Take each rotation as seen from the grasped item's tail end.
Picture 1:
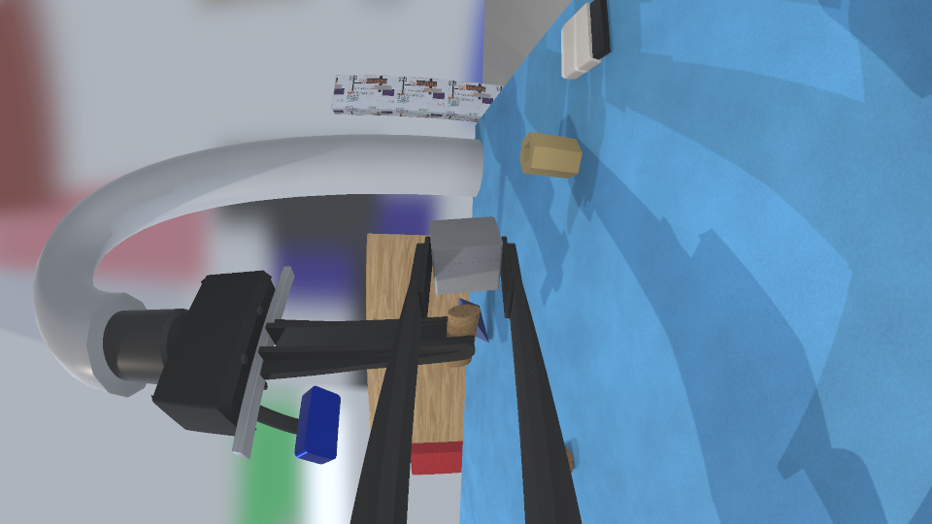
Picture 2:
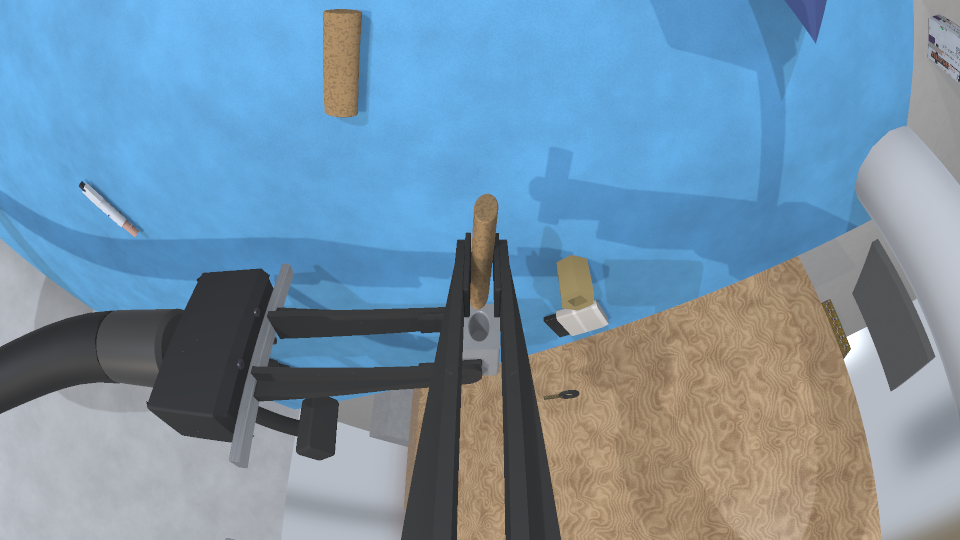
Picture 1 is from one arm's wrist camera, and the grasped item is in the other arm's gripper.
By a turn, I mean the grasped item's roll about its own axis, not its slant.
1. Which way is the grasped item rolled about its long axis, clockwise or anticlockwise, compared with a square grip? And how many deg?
7 degrees clockwise
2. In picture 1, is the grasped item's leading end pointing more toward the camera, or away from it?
Toward
